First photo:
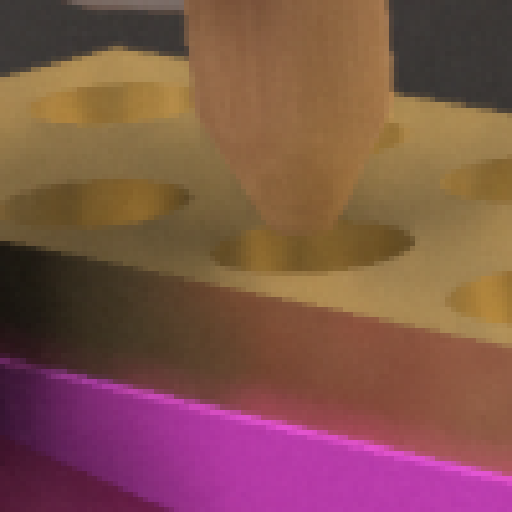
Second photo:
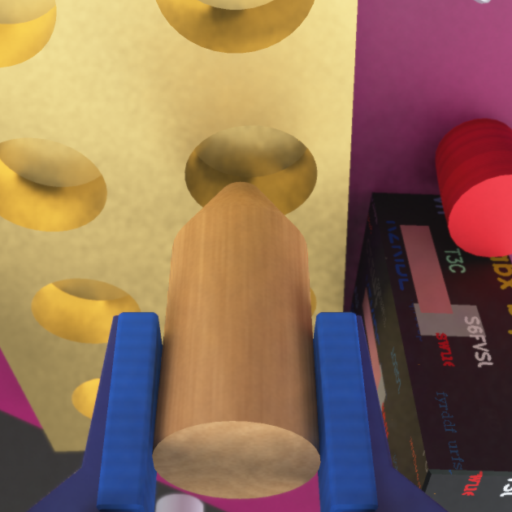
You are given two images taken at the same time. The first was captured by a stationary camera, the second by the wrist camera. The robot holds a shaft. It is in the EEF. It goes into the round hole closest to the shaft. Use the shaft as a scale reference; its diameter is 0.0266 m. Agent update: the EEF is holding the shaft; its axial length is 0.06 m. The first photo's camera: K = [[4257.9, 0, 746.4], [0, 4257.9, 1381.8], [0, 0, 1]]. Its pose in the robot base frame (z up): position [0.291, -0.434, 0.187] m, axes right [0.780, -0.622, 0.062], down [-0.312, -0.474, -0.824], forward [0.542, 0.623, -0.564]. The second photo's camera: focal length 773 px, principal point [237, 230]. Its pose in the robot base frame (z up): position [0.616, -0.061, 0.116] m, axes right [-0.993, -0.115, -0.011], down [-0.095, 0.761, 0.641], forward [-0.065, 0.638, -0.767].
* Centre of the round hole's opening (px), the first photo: [312, 247]
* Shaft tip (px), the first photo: [303, 226]
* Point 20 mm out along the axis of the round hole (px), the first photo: [299, 95]
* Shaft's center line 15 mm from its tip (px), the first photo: [294, 114]
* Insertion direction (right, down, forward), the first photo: [0.04, 0.87, 0.49]
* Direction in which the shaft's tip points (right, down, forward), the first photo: [0.03, 0.87, 0.48]
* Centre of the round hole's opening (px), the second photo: [251, 176]
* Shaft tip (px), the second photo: [240, 197]
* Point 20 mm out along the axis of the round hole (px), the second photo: [252, 249]
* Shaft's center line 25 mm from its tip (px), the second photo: [239, 290]
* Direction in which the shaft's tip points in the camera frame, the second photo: [0.02, -0.73, 0.68]
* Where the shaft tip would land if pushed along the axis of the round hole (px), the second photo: [240, 191]
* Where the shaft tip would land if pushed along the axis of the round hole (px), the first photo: [304, 239]
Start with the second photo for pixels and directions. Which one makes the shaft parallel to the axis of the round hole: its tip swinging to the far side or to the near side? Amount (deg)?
0°
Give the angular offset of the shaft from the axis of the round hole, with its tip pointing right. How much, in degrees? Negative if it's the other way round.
1
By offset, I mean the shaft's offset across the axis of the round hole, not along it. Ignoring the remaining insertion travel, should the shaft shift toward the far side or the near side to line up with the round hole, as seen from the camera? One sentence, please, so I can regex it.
It should shift toward the near side.
